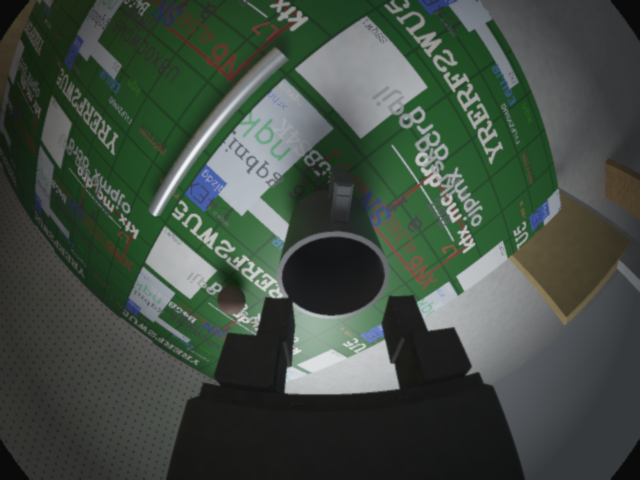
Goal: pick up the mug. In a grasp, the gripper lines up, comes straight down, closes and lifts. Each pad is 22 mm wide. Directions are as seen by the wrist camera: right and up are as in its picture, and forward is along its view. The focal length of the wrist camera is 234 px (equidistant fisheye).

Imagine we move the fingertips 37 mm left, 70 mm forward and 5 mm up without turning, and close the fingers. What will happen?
It's held firmly, and lifts cleanly.
